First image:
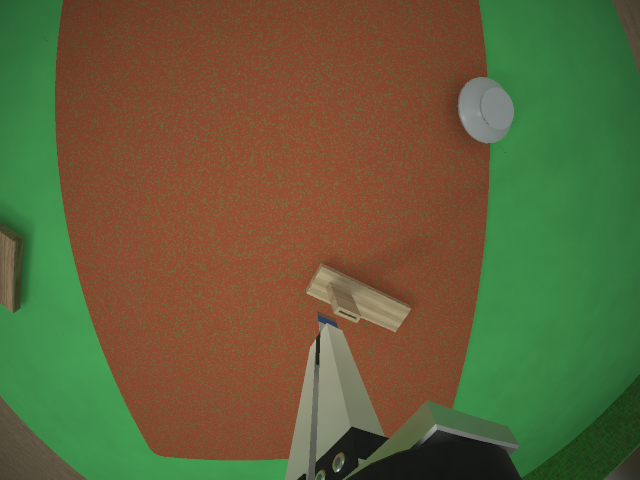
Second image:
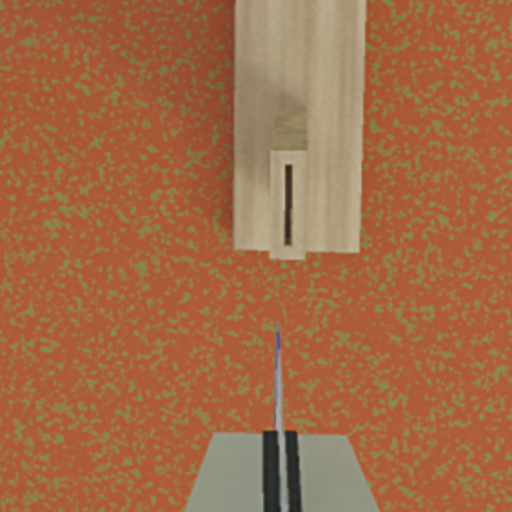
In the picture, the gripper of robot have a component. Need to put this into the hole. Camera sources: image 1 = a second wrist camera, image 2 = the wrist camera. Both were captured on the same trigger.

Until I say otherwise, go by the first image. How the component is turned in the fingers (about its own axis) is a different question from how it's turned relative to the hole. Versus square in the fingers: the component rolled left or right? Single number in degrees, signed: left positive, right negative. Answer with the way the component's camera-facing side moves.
0
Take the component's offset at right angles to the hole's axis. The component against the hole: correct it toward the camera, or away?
away
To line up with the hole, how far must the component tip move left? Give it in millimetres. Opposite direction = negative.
-11.1
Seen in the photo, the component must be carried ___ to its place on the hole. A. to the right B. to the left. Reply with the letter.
A
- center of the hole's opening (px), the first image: (347,315)
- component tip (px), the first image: (326,315)
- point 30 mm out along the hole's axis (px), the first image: (359,344)
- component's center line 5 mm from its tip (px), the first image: (327,320)
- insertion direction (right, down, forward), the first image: [-0.11, -0.27, 0.96]
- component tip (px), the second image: (276,361)
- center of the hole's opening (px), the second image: (288,205)
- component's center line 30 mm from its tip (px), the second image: (281,468)
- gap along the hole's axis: 15.1 mm
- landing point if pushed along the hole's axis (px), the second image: (278,321)
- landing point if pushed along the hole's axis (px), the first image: (322,302)
